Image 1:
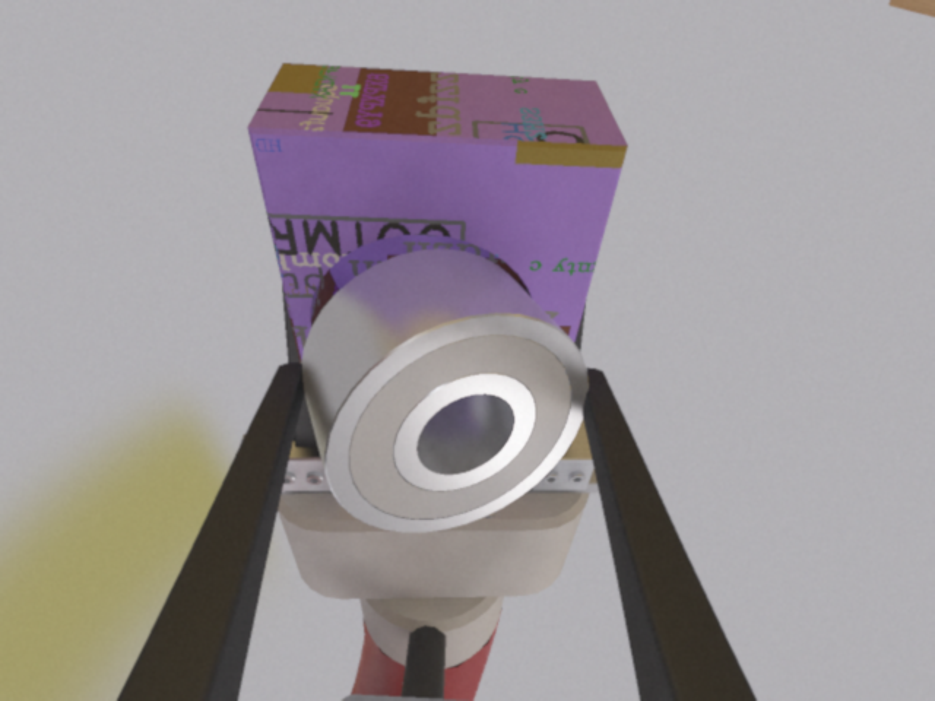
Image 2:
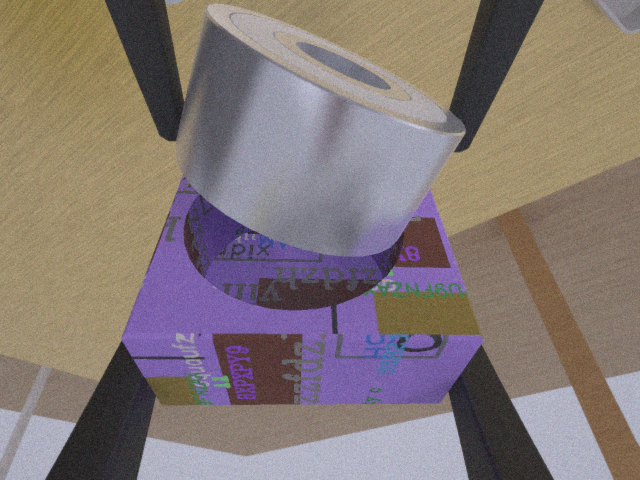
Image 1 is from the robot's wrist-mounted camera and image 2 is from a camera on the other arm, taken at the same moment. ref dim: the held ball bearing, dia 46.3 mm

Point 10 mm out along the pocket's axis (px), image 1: [423, 363]
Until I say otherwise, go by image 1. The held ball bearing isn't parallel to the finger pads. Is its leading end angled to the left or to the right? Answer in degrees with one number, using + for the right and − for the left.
-20
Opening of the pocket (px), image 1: [424, 328]
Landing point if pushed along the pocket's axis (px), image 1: [425, 324]
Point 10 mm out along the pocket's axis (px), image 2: [296, 182]
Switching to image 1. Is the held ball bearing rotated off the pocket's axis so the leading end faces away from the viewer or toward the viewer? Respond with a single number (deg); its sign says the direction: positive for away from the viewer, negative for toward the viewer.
11
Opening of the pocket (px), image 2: [296, 219]
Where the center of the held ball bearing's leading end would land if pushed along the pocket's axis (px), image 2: [296, 215]
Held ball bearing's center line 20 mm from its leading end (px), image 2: [337, 81]
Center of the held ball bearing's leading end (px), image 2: [297, 178]
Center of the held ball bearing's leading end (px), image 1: [423, 358]
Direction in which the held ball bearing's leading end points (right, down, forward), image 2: [-0.39, 0.77, 0.51]
